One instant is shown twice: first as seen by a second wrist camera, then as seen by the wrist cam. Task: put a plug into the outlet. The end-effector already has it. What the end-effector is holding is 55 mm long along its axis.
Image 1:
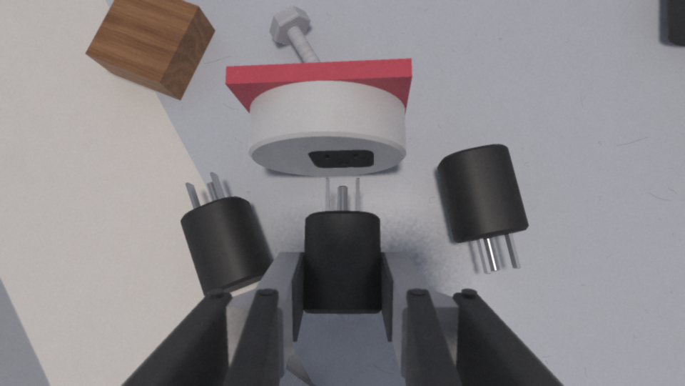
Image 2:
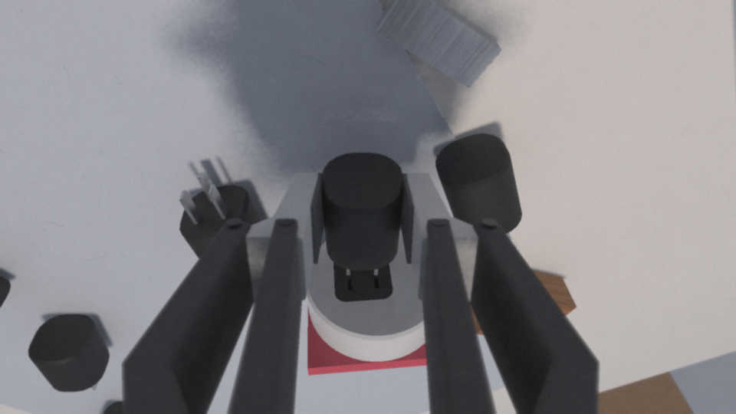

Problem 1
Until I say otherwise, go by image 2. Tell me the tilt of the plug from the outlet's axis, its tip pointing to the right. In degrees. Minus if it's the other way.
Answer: 0
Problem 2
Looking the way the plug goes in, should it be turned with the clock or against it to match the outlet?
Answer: Against it
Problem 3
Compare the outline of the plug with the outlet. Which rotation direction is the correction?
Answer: Counterclockwise
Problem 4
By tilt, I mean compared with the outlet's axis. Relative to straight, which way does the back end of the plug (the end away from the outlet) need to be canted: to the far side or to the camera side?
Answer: Far side
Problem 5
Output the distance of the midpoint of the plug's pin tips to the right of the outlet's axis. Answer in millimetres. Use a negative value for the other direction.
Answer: 0
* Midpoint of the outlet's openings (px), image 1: [342, 159]
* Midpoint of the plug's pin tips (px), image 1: [342, 183]
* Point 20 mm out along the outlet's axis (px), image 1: [342, 204]
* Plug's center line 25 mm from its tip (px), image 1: [342, 240]
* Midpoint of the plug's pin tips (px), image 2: [362, 260]
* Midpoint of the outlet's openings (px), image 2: [362, 274]
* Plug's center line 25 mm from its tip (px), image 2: [362, 227]
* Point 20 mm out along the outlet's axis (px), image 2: [362, 247]
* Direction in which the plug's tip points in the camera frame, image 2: [-0.01, 0.66, 0.75]
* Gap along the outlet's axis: 10 mm
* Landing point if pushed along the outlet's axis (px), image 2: [362, 274]
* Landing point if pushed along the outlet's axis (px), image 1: [342, 160]
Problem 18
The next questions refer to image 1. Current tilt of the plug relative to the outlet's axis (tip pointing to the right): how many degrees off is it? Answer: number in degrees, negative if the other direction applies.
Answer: 0
